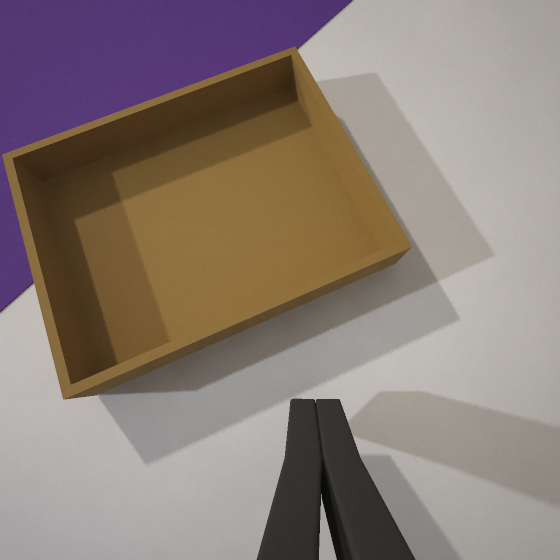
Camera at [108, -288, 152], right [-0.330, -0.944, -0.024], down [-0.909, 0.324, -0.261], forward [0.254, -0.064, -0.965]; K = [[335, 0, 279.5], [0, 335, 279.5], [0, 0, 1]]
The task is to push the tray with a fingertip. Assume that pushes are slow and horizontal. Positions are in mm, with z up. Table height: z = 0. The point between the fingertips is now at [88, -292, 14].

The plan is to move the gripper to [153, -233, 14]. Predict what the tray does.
It slides, and turns clockwise by about 20° (seen from above).
